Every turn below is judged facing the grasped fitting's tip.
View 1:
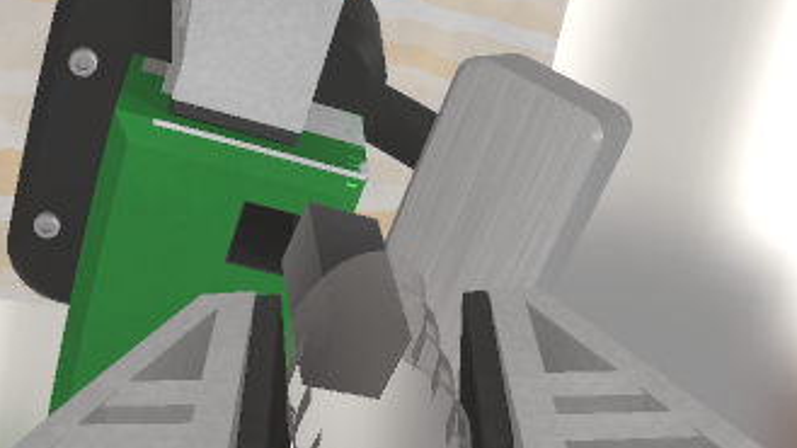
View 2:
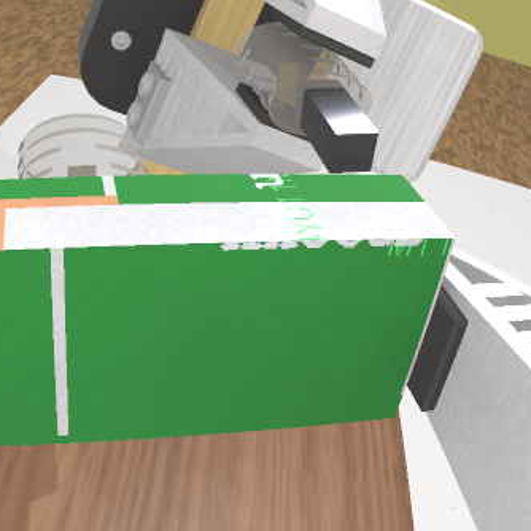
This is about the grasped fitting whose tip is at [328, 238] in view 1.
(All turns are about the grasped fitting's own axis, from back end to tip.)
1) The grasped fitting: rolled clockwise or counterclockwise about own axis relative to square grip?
counterclockwise

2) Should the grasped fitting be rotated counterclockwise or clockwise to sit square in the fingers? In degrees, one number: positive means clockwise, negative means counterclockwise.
+24
